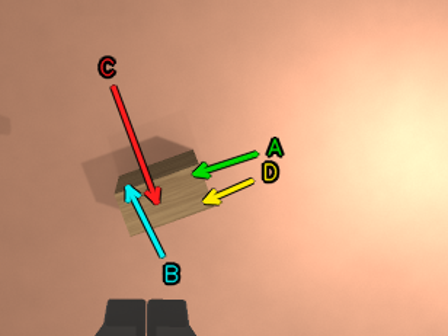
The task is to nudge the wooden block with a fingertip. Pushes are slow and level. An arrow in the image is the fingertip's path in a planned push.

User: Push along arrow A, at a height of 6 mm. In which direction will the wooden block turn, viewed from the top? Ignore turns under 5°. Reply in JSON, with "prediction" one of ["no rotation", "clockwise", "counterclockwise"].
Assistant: {"prediction": "no rotation"}

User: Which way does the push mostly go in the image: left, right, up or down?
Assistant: left

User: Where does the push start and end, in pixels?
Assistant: From (256, 154) to (195, 173)
